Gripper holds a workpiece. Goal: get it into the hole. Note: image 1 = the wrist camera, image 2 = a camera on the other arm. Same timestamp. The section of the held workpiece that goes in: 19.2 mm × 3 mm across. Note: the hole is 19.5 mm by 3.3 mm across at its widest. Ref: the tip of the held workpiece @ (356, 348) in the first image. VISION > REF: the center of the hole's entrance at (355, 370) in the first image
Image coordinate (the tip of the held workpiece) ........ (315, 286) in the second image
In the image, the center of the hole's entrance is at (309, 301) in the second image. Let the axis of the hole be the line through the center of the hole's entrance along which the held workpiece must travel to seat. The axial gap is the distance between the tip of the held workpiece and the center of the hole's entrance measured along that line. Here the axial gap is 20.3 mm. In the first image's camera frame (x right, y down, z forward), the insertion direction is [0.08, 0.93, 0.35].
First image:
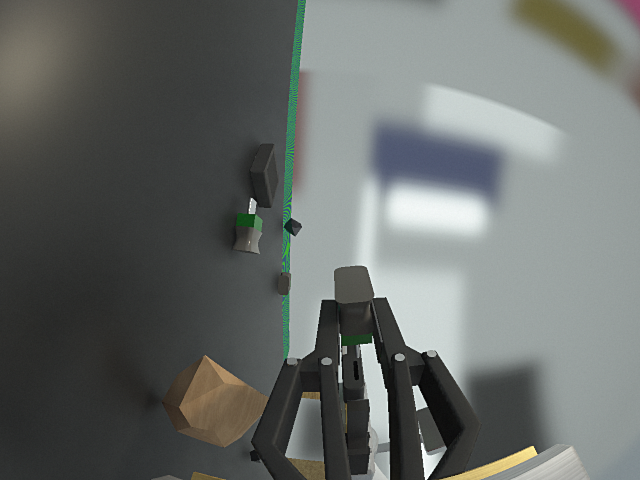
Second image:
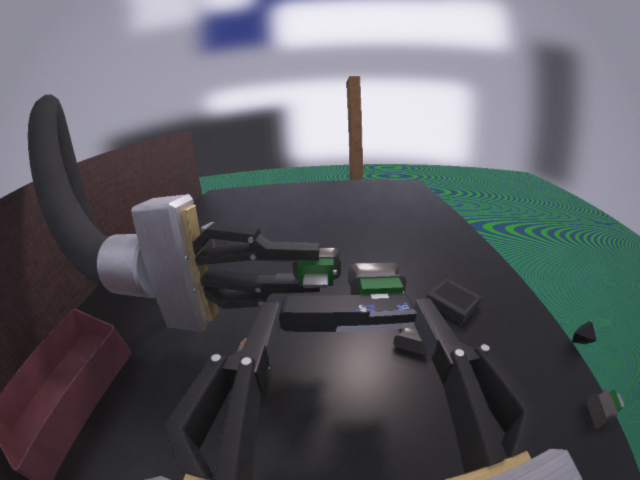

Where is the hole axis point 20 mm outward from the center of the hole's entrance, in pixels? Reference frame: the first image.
(356, 351)
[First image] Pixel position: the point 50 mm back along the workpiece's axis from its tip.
(352, 288)
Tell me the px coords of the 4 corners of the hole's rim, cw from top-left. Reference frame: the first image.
(352, 361), (357, 360), (359, 379), (354, 380)
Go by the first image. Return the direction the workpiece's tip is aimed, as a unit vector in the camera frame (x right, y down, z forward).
[0.12, 0.93, 0.35]
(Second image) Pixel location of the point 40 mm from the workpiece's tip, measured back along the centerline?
(317, 264)
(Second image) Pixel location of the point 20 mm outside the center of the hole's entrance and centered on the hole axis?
(311, 286)
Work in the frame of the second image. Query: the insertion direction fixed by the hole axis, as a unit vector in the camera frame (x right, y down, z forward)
[-0.03, 0.34, -0.94]
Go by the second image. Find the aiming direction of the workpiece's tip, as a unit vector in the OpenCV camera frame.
[-0.03, 0.30, -0.95]
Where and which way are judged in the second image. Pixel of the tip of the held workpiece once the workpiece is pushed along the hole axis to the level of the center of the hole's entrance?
(313, 301)
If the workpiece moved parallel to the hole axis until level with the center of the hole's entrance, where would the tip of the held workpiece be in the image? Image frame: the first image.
(356, 367)
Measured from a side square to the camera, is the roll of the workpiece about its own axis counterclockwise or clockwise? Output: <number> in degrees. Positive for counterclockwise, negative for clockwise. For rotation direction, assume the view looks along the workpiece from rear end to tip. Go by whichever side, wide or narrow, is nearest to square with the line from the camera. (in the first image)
2
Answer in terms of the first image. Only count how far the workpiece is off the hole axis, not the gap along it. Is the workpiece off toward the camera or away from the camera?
away from the camera
